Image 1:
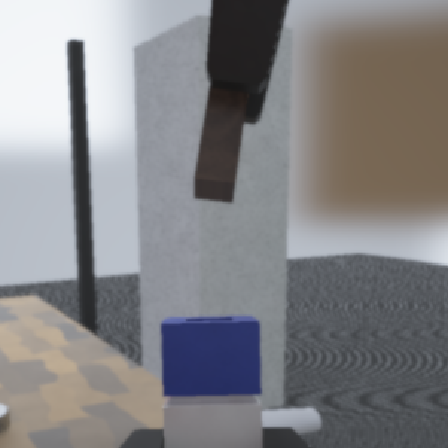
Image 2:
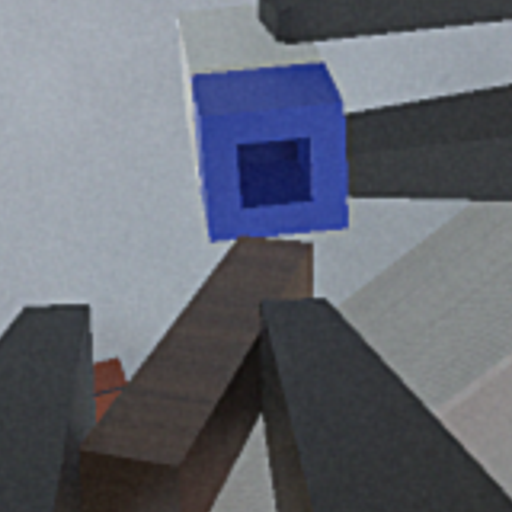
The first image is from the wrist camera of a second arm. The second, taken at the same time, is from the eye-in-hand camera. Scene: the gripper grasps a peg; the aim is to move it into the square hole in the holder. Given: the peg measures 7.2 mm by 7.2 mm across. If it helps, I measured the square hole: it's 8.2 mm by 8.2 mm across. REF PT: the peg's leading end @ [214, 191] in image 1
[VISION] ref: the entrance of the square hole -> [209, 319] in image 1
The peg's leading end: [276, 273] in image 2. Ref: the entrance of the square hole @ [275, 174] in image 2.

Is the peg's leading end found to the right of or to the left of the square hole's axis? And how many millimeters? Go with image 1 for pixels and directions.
Right, 1.4 mm

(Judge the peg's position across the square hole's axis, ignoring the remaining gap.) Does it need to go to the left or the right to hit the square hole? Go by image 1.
left

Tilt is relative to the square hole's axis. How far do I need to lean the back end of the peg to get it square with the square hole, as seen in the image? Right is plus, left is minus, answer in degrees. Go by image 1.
-9°

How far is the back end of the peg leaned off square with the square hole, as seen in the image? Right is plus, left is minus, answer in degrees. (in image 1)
9°

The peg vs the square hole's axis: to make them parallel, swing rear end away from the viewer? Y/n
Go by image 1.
No

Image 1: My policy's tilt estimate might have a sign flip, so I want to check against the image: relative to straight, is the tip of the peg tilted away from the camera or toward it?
The tip is tilted toward the camera.

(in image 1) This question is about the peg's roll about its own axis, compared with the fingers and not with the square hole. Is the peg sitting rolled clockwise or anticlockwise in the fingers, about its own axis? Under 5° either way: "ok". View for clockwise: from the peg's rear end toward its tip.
ok

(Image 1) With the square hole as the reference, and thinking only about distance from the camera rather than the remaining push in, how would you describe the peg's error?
Further from the camera than the target

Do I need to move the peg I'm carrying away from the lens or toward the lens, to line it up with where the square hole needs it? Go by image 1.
I need to move it toward the lens.
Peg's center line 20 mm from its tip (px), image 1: [227, 101]
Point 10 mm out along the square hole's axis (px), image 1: [207, 262]
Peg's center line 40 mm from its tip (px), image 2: [131, 503]
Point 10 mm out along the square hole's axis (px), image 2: [289, 217]
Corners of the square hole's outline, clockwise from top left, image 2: [237, 145], [310, 137], [313, 202], [241, 209]
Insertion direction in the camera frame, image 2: [-0.03, -0.36, 0.93]
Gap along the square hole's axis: 23.0 mm
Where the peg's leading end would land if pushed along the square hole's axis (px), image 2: [246, 164]
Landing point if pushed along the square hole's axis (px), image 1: [217, 317]

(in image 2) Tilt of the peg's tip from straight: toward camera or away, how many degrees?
Away, 14°

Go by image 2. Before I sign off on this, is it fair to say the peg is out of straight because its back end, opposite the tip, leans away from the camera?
No

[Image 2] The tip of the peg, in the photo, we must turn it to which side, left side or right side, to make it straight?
left
